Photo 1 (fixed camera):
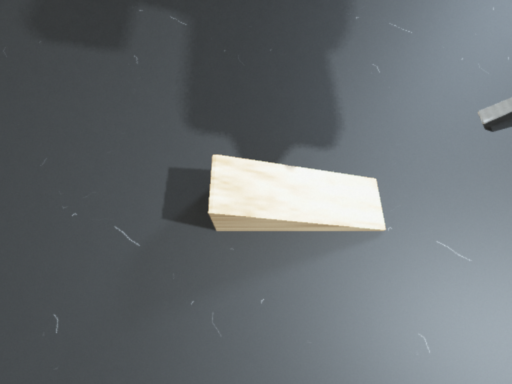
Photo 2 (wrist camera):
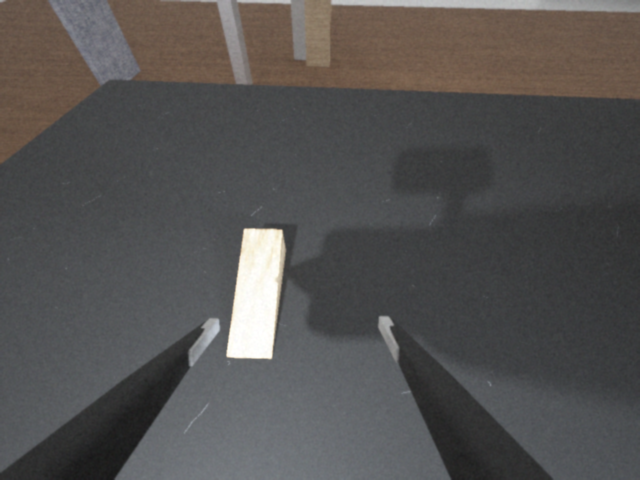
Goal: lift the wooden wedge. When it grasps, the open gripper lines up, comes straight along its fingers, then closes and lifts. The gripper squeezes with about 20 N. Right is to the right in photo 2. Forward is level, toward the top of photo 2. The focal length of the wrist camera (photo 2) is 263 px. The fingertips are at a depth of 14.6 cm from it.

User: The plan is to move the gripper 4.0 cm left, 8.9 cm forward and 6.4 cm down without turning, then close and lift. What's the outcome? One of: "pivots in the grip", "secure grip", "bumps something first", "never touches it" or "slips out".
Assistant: secure grip

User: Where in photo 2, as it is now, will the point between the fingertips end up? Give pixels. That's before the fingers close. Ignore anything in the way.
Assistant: [266, 254]

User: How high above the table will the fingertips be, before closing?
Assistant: 2.6 cm

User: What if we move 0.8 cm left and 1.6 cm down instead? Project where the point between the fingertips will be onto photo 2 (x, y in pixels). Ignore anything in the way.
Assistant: [287, 332]

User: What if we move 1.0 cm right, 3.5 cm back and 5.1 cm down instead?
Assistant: [318, 407]

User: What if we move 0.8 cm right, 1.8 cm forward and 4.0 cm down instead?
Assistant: [315, 318]

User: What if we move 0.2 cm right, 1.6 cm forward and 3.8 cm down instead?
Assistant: [307, 320]

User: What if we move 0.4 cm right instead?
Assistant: [306, 323]

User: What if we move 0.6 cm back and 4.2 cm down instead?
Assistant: [302, 354]

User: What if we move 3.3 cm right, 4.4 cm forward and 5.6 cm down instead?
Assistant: [346, 293]
